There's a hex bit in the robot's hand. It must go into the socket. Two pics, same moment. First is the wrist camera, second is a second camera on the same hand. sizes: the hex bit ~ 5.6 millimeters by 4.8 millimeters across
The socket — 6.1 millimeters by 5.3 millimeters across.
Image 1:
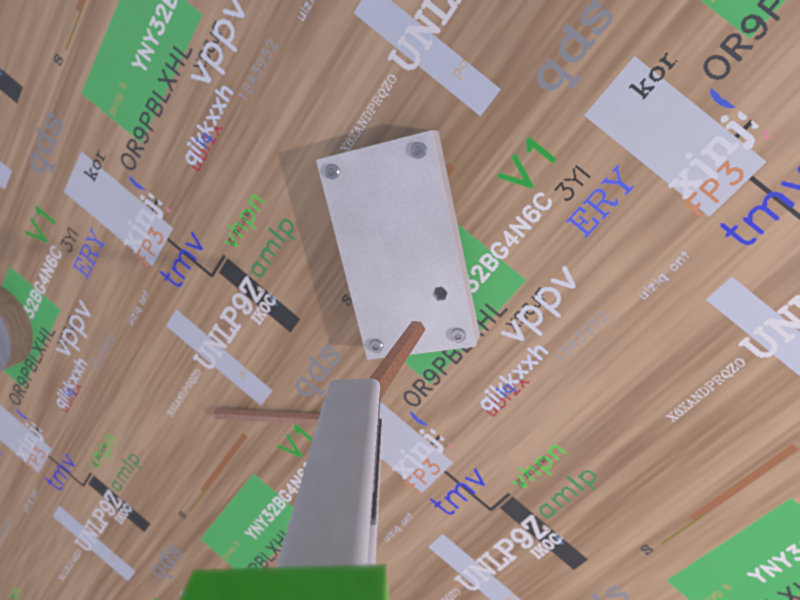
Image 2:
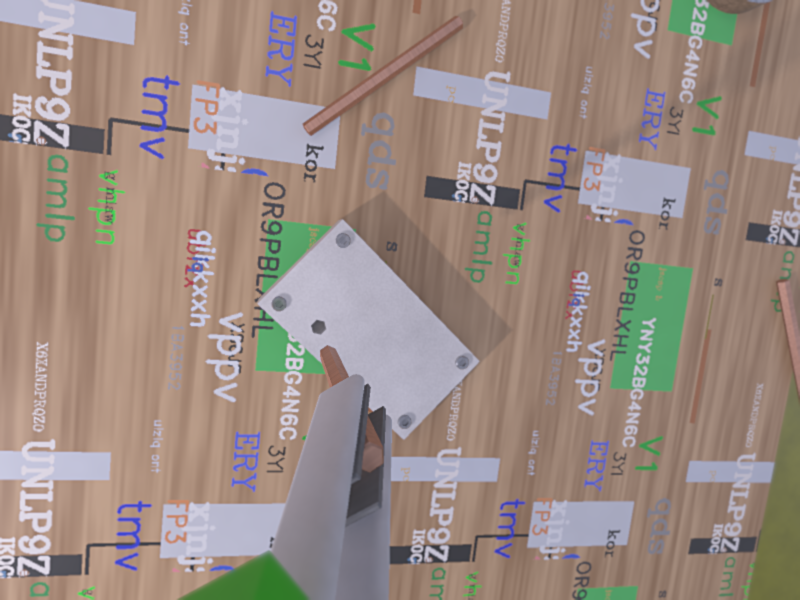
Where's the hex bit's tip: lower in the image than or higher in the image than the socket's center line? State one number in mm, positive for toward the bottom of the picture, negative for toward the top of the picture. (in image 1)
0
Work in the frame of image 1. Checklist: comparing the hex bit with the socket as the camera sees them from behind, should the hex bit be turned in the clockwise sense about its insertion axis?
No
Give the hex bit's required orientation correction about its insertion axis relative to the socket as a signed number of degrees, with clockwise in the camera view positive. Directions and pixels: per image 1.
-11°
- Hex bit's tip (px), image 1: (416, 328)
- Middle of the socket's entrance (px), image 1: (439, 293)
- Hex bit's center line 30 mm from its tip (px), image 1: (389, 368)
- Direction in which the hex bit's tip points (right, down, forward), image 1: [0.26, -0.27, 0.93]
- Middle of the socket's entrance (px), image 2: (318, 327)
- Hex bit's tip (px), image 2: (327, 353)
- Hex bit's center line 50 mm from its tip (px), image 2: (350, 409)
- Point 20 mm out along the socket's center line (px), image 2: (323, 338)
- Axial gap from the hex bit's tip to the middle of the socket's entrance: 40 mm
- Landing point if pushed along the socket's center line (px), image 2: (318, 328)
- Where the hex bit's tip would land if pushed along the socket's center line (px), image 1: (441, 292)
